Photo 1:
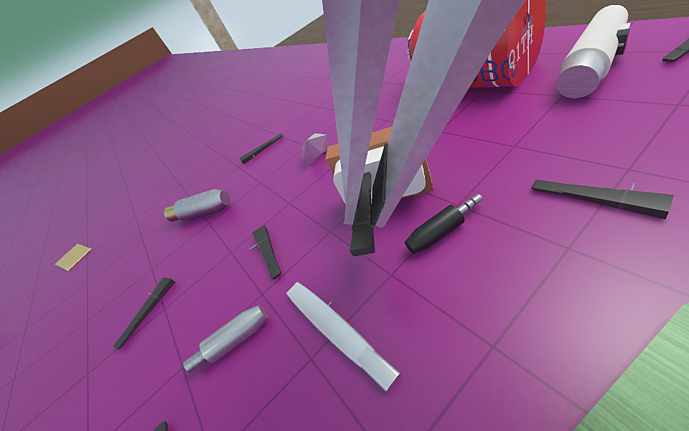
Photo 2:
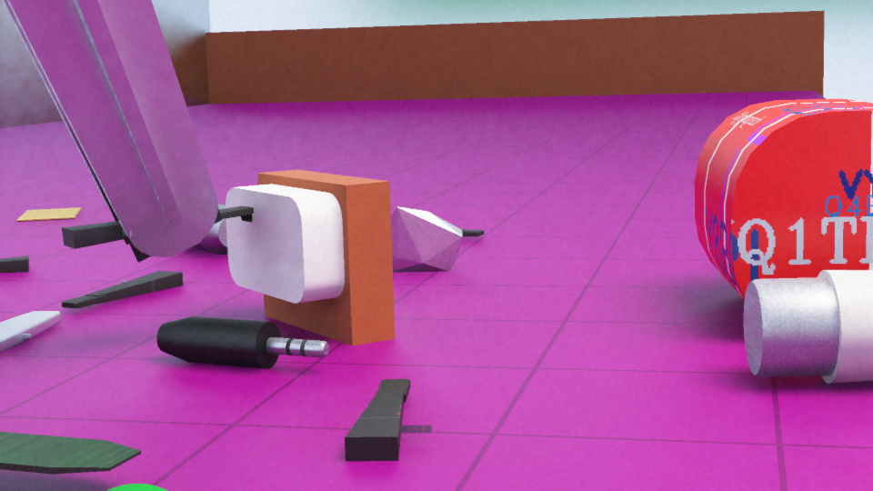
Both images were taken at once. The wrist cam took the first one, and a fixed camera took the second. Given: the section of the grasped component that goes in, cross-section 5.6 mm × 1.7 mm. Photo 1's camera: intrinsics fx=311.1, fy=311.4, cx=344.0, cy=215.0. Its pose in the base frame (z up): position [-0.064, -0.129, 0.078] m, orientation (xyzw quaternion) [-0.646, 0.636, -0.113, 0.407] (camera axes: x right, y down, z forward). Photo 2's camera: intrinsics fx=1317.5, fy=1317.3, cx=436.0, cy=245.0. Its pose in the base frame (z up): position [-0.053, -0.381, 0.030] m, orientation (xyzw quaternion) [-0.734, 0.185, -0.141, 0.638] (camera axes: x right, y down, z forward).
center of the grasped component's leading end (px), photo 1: (365, 173)
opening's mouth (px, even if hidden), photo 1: (358, 178)
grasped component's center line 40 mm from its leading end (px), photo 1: (362, 244)
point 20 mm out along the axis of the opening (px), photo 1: (356, 207)
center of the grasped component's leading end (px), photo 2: (249, 209)
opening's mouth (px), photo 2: (246, 216)
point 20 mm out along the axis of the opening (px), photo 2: (167, 224)
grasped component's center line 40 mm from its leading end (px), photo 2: (82, 235)
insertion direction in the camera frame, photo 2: [0.84, -0.10, 0.53]
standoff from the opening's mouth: 0.001 m
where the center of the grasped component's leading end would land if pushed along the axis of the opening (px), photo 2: (253, 209)
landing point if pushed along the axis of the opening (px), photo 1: (365, 172)
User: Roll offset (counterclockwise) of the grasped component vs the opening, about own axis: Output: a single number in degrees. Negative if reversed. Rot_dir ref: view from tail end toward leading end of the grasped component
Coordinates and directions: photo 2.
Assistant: 1
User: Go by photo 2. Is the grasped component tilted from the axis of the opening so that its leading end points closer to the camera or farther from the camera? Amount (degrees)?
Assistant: closer, 2°
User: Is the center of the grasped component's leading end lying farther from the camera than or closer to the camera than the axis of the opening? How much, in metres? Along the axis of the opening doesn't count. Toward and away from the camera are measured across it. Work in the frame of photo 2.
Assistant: closer, 0.004 m
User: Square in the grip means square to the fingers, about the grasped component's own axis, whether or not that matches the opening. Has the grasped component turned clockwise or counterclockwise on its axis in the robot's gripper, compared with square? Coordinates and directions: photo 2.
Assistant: counterclockwise
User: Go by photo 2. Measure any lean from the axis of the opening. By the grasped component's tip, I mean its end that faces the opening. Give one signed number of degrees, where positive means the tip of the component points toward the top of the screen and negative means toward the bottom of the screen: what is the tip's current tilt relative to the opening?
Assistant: 3
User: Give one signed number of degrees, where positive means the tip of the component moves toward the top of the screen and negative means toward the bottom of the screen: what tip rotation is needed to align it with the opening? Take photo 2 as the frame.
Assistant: -3
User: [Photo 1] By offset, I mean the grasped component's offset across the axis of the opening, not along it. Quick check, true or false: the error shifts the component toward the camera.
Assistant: True
